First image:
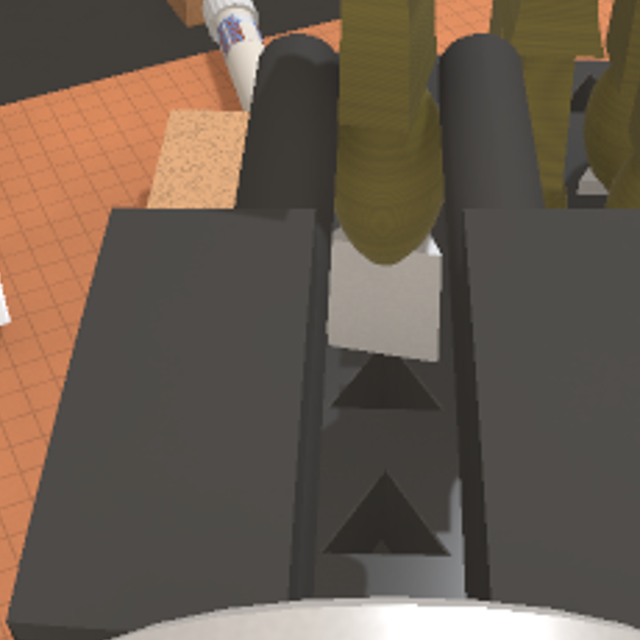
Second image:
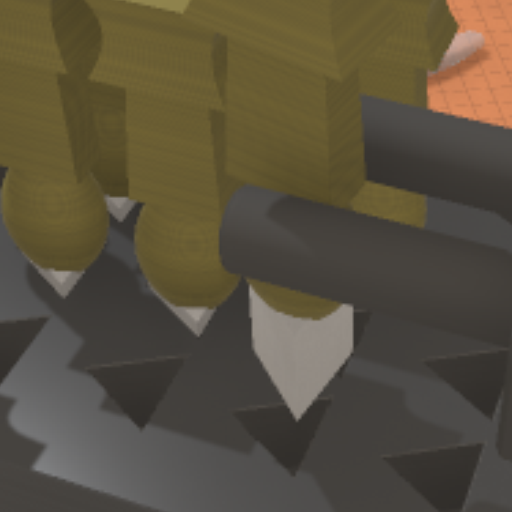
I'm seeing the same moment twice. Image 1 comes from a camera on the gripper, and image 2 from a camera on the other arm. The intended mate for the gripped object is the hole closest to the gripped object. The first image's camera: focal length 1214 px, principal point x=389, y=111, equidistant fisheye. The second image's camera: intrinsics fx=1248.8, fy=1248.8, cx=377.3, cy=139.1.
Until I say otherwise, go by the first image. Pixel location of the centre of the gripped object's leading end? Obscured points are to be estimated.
x=389, y=332

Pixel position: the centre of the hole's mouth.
x=385, y=383

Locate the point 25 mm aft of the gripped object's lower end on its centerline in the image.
x=389, y=213

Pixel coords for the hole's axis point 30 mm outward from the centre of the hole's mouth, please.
x=392, y=253

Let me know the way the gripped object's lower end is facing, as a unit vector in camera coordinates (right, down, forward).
[0.00, 0.82, 0.57]

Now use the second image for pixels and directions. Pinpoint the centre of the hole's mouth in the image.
x=285, y=427

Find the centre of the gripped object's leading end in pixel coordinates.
x=301, y=375

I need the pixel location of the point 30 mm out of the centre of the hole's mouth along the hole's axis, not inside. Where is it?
x=283, y=314

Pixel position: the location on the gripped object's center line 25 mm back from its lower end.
x=298, y=278

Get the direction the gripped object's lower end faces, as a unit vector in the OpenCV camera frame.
[-0.02, 0.76, 0.65]

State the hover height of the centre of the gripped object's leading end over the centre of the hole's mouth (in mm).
16

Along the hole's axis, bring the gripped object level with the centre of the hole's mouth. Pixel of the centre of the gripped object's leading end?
x=301, y=432

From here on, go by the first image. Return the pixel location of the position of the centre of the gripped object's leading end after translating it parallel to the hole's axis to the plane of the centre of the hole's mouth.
x=385, y=397

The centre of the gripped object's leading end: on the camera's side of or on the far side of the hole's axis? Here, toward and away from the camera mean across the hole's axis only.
camera's side

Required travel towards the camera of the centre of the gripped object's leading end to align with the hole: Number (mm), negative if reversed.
-3

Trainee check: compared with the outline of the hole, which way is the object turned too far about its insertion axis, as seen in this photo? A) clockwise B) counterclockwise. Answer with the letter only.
A

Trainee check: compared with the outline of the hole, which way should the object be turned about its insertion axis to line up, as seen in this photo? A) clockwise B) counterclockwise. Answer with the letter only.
B

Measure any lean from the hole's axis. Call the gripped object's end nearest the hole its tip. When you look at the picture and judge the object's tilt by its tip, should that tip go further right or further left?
The tip should go further left.

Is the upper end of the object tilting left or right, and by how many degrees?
Left, 2 degrees
